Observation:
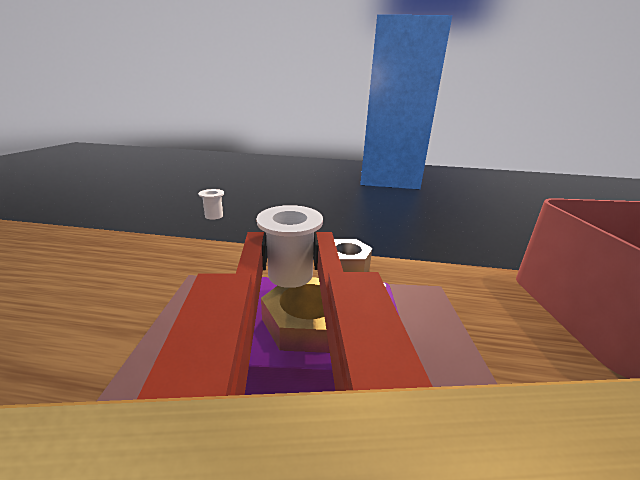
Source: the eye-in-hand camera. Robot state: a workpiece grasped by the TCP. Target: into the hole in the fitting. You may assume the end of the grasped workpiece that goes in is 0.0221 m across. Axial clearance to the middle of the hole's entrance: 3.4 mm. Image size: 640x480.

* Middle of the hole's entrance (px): (308,300)
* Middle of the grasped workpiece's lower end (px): (290,274)
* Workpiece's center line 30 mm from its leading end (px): (290,219)
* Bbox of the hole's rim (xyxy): [279, 283, 337, 319]
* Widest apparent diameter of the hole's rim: 58 px
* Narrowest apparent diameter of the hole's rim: 35 px
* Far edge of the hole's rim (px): (308,283)
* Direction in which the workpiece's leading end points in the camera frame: [-0.03, 0.88, 0.47]
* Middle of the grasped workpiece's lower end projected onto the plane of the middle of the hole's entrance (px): (290,280)
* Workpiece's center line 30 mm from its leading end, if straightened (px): (290,218)
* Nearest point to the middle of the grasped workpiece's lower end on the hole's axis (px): (309,293)
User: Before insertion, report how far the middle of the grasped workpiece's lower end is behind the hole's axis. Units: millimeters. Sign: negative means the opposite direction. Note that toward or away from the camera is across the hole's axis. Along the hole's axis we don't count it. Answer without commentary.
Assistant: 16
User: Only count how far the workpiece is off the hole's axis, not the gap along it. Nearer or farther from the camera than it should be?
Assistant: farther
